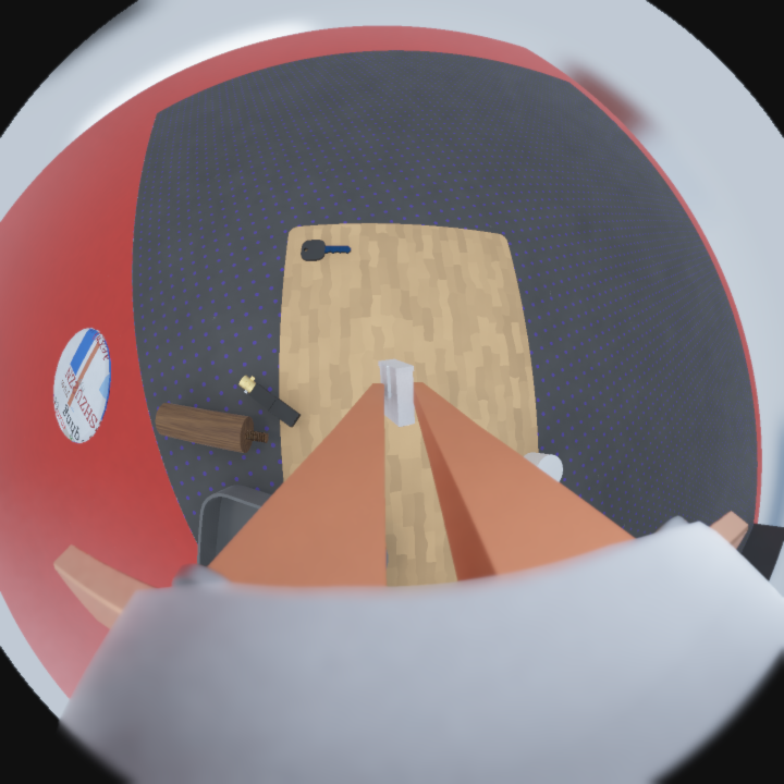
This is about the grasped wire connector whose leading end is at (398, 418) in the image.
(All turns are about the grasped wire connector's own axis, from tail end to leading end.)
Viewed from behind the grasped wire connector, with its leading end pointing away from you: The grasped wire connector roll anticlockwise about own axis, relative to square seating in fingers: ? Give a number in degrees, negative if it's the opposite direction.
22
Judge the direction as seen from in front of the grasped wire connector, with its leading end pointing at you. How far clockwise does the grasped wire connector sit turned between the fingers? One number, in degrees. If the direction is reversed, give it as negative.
22
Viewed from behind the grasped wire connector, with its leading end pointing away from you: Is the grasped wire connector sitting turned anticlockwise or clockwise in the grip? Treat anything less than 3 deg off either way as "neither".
anticlockwise
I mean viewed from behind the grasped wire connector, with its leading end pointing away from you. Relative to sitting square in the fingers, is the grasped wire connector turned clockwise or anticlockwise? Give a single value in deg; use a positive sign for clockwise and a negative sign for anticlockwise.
-22
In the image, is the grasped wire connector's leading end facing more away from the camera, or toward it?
away
